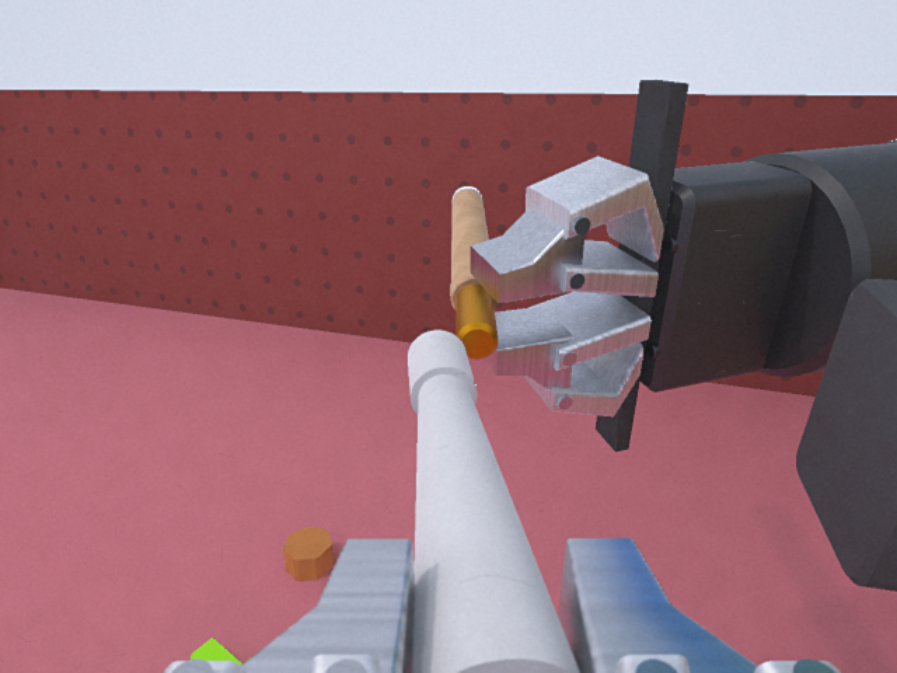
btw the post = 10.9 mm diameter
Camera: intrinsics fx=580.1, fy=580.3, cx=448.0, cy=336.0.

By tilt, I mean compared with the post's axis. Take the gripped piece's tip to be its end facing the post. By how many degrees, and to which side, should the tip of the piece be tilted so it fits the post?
6.1° to the right
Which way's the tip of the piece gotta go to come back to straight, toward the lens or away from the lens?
Toward
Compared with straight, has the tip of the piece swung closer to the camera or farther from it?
farther
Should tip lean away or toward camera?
toward
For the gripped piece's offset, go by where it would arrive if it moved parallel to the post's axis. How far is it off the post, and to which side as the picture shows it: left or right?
10.5 mm to the left
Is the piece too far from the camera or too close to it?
Too far from the camera, by 3.1 mm.
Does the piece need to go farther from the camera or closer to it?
Closer to the camera, by 3.1 mm.
